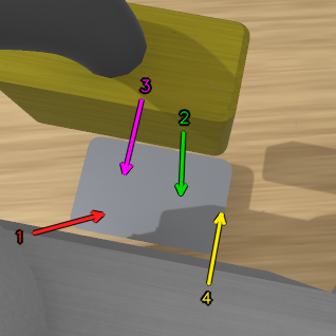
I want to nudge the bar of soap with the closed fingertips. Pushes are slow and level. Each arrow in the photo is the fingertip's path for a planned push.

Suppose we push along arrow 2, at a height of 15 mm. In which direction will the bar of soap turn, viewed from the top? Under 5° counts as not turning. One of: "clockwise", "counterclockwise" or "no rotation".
clockwise
